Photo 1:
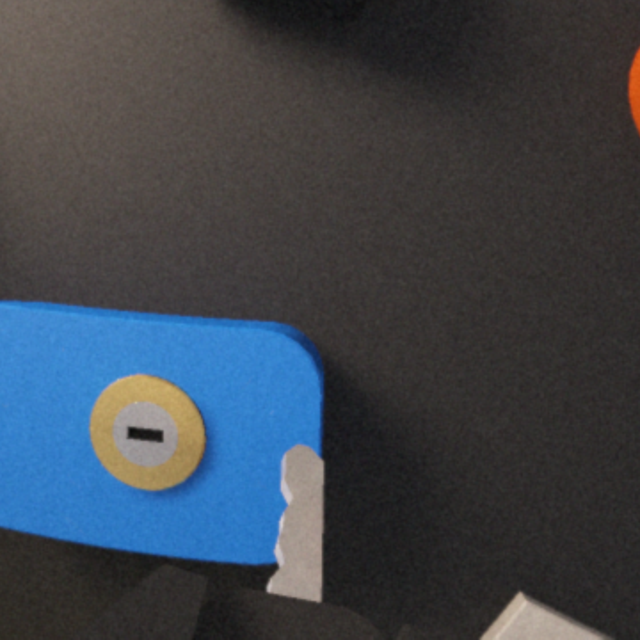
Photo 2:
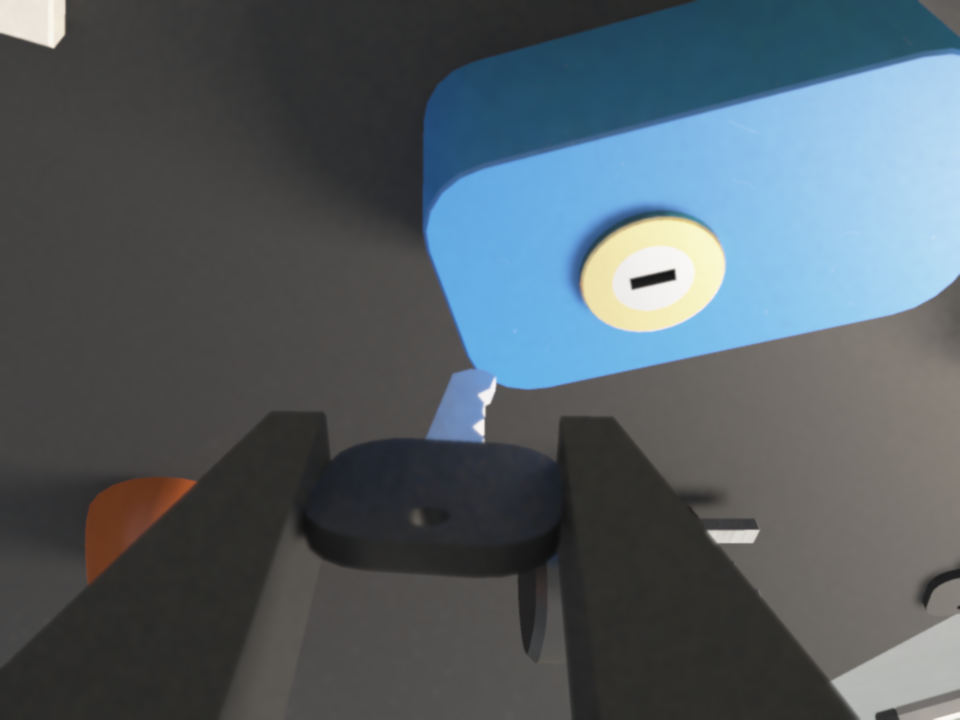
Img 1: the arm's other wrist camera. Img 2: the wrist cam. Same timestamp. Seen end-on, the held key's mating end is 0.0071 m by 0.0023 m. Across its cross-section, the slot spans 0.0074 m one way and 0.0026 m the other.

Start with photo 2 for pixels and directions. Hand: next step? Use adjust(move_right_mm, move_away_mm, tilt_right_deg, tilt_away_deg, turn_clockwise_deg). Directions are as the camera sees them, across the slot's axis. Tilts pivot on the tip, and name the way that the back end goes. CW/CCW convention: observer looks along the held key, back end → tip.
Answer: adjust(30.1, -3.5, 1, 29, -15)
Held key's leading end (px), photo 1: (301, 449)
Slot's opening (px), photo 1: (145, 434)
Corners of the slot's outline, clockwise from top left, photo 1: (126, 425), (163, 430), (163, 442), (126, 438)
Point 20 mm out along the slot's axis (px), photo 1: (114, 457)
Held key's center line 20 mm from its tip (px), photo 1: (296, 537)
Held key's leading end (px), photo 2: (477, 376)
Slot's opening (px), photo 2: (653, 279)
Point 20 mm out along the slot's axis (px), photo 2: (680, 366)
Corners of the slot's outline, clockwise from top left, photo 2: (629, 278), (675, 267), (676, 280), (631, 290)
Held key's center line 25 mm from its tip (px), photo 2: (460, 431)
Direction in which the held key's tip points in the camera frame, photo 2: [0.09, -0.26, 0.96]
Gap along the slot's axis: 11.2 mm
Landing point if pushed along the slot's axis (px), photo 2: (474, 329)
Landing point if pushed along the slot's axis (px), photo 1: (303, 436)
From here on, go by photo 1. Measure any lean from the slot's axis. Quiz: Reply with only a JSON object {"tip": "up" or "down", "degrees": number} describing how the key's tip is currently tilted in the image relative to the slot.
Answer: {"tip": "up", "degrees": 30}
